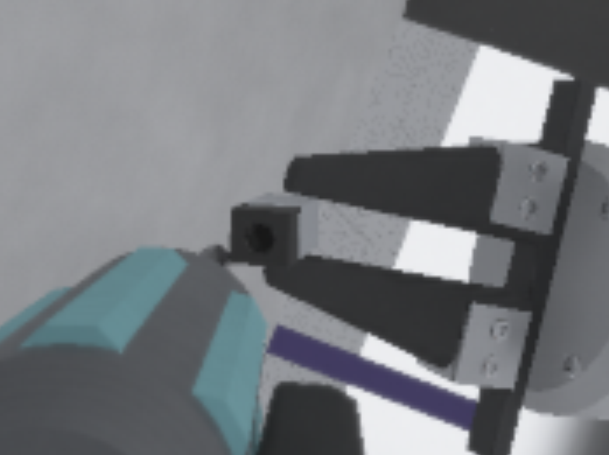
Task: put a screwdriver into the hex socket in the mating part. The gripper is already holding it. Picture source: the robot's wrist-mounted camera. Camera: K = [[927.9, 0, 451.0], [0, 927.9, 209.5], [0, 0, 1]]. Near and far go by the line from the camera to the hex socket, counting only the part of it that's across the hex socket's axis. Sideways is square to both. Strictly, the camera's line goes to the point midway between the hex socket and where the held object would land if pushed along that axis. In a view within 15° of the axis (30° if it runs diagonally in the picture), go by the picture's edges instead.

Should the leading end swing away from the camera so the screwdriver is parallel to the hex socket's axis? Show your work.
If it were straight, the screwdriver would be seen about 21° from end-on
It's seen about 10° from end-on
Its back end leans 21 - 10 = 11° towards the camera, so its leading end points away from the camera
Final answer: no
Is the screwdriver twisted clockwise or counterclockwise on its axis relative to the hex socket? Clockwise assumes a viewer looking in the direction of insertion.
counterclockwise
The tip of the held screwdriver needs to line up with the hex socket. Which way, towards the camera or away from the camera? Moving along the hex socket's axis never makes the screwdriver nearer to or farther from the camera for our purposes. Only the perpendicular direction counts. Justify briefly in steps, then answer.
Leading end at (215,258), hex socket at (259,238)
Gap along the axis ≈ 10.8 mm
Pushed straight in, it lands at (236,246)
Its miss has a component of 24.2 px away from the camera
Scale that way ≈ 5.83 px/mm
Offset = 24.2 / 5.83 = 4.2 mm
Final answer: towards
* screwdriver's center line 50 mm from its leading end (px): (172,331)
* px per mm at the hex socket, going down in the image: 6.0
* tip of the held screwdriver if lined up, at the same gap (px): (240,249)
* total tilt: 13°
